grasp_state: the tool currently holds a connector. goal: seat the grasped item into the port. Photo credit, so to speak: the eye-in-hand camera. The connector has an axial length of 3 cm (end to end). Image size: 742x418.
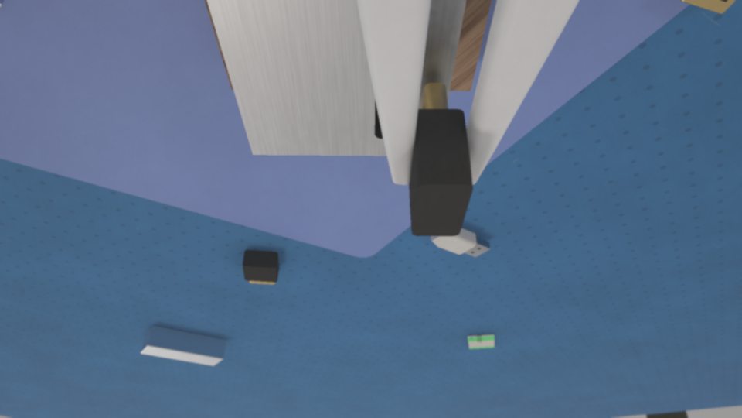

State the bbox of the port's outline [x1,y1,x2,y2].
[374, 89, 399, 139]
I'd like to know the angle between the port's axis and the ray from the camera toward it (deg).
46°
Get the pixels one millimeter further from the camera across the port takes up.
2.8
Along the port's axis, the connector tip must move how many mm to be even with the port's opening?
2.3 mm
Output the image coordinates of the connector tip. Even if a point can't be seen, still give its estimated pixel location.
(431, 108)
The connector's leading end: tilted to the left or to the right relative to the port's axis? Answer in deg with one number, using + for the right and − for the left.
0
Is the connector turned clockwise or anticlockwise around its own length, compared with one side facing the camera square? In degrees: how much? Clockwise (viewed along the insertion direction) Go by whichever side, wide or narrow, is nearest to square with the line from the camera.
Clockwise, 9°
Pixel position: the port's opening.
(386, 115)
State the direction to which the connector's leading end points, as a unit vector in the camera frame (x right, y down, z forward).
[0.01, -0.84, 0.55]
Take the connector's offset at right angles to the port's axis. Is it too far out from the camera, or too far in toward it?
Too far in toward the camera, 3.9 mm.
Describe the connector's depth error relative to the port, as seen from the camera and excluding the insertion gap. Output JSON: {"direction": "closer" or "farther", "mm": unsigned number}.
{"direction": "closer", "mm": 3.9}
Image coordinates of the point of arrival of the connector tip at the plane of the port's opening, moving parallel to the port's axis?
(431, 101)
